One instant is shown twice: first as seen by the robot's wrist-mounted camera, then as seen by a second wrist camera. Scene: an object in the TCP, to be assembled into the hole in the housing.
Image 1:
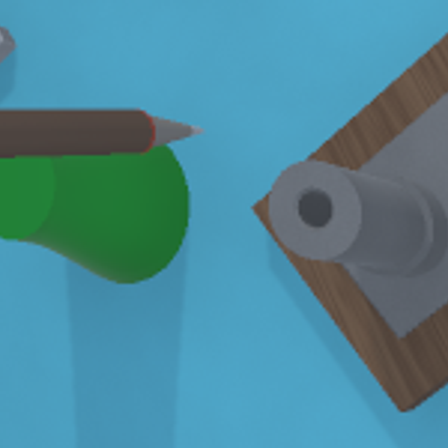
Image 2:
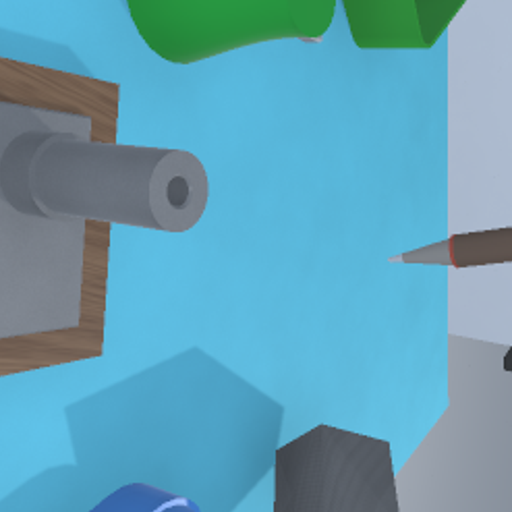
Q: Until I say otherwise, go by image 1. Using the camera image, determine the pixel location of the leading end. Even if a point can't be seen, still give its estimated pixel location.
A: [202, 130]
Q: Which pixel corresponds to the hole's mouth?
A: [313, 209]
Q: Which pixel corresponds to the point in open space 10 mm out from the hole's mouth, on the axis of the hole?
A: [295, 205]
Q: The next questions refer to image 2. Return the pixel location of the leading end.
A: [387, 259]
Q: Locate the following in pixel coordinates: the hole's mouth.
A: [180, 191]
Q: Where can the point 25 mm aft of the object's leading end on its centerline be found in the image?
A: [485, 247]
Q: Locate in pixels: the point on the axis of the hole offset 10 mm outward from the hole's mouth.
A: [208, 195]
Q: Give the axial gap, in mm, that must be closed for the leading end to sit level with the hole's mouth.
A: 64 mm
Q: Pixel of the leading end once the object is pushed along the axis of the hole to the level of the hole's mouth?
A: [187, 229]
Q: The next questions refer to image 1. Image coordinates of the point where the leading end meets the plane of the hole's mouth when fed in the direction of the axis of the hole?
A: [334, 167]
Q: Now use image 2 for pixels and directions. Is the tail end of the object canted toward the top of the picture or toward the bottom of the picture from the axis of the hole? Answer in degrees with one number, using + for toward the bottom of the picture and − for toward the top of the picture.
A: -14.4
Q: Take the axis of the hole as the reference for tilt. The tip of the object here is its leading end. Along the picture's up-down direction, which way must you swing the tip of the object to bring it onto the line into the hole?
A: Upward
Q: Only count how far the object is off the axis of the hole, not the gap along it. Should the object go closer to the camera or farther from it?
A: Closer
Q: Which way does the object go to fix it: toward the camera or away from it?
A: Toward the camera, 5 mm.
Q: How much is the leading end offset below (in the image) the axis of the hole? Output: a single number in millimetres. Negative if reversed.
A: 10
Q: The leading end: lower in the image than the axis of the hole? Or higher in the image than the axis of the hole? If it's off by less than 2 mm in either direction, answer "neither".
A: lower
